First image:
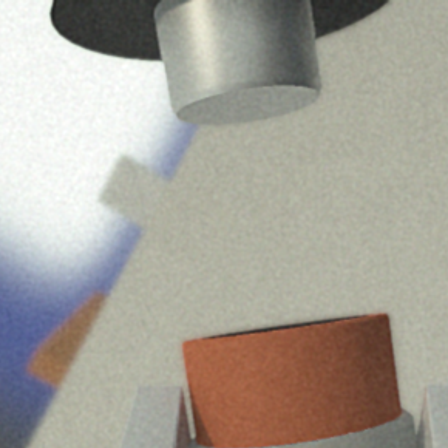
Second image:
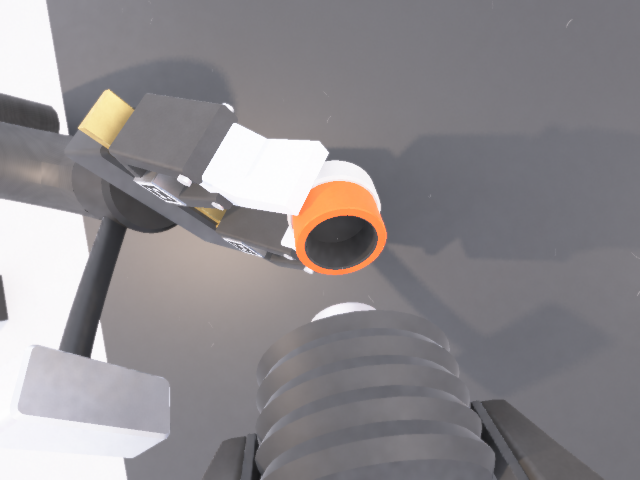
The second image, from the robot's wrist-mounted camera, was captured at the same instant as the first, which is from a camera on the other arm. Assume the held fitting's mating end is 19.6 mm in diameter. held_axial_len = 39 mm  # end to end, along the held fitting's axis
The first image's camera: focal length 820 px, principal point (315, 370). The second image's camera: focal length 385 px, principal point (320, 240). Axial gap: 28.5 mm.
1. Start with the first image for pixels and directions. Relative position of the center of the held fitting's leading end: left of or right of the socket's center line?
Left
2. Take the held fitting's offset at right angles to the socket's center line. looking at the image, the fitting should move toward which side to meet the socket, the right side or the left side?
the right side
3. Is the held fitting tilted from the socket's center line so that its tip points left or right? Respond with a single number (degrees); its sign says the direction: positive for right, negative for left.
+1
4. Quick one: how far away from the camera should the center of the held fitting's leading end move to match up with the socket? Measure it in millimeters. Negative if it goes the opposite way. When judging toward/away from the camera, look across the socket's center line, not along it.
+4
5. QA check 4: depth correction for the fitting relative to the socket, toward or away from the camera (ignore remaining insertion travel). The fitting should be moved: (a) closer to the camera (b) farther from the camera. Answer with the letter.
b
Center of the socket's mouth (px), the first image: (285, 326)
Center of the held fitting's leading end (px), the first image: (248, 107)
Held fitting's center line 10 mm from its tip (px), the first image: (235, 27)
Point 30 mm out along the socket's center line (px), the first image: (253, 101)
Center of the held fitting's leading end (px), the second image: (345, 325)
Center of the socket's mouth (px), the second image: (341, 244)
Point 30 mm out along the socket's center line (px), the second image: (360, 325)
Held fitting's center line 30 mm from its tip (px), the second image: (369, 450)
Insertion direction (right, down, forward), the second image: [-0.12, -0.67, 0.73]
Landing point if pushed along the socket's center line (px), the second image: (329, 249)
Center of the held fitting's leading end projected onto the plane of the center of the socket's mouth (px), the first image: (279, 328)
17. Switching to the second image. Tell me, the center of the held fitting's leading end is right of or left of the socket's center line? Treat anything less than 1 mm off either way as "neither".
Left
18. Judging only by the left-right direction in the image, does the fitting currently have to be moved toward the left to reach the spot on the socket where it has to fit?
No
